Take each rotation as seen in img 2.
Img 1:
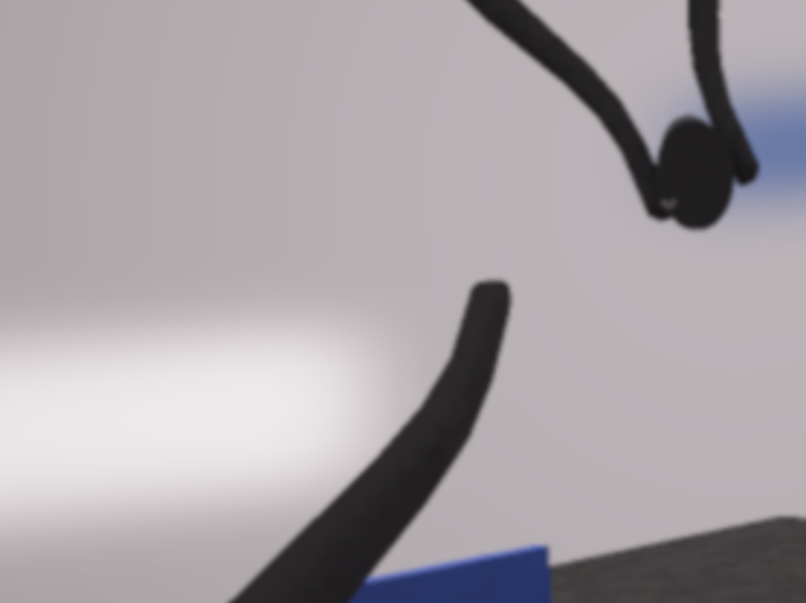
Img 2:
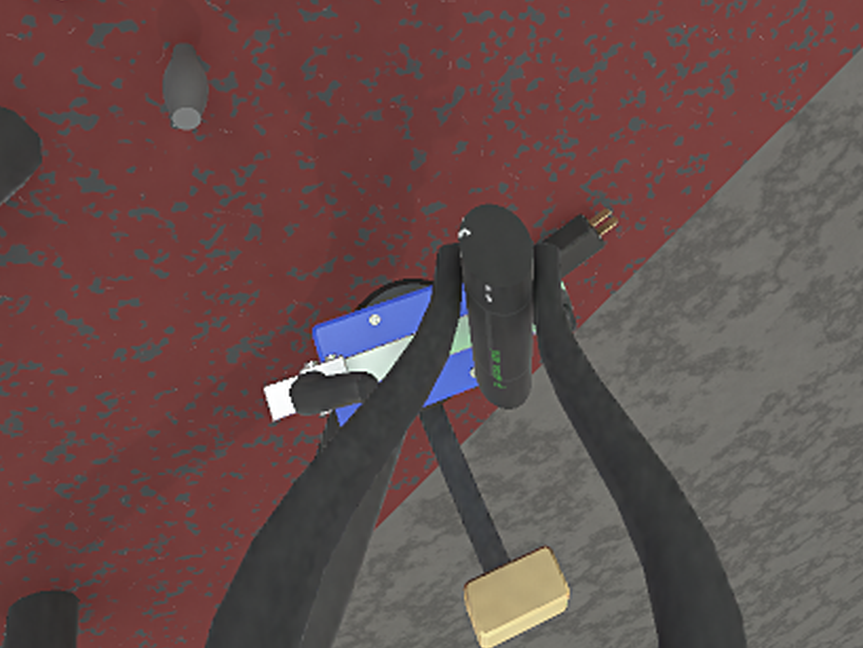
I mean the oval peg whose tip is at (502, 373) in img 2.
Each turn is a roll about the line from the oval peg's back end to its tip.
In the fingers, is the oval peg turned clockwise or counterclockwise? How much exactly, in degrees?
Counterclockwise, 20°
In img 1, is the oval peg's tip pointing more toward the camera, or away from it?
Toward
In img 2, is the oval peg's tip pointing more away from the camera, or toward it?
Away
